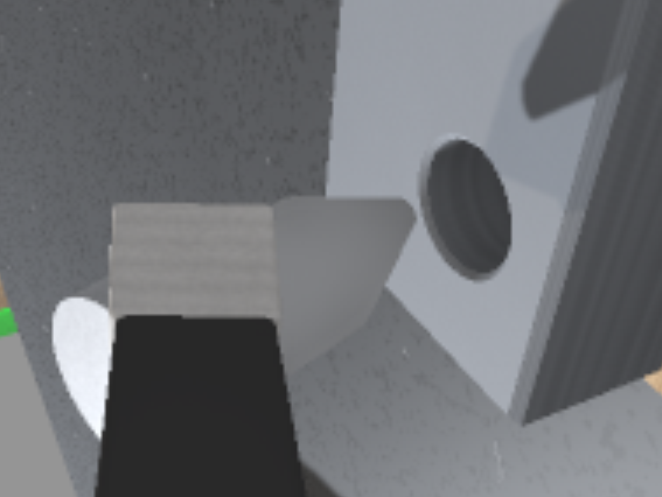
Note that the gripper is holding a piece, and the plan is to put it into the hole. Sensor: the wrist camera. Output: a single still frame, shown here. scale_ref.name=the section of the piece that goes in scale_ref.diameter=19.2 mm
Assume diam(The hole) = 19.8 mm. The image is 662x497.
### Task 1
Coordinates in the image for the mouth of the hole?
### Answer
(462, 208)
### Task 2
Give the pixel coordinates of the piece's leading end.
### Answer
(401, 214)
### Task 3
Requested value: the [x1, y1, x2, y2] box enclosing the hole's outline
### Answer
[422, 141, 507, 275]
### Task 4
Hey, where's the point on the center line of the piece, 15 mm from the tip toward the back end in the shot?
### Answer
(327, 259)
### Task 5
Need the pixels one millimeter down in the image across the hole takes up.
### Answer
7.0
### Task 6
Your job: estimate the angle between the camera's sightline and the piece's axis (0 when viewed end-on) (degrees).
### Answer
46
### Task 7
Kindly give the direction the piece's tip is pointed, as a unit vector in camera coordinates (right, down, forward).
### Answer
[0.74, -0.46, 0.49]
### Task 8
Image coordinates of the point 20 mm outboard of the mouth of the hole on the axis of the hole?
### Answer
(341, 248)
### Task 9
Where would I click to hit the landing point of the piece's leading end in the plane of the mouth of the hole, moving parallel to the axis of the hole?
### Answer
(477, 189)
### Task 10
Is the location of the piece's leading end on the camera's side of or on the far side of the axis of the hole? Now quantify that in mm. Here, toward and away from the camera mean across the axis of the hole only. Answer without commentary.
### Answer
5 mm to the camera's side
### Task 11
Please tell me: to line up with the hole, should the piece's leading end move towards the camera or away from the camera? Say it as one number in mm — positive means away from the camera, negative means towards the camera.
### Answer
5
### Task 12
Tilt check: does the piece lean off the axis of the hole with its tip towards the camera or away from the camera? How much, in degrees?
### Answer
15 degrees away
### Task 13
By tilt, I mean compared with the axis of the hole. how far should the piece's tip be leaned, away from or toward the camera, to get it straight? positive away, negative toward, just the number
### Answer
-15°
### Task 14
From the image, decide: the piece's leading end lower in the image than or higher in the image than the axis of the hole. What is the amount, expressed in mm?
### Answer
2 mm higher
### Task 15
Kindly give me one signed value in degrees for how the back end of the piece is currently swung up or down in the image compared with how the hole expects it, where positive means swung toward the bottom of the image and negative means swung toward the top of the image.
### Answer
+10°
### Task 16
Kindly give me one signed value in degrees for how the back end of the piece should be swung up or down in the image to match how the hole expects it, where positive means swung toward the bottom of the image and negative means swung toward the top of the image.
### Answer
-10°
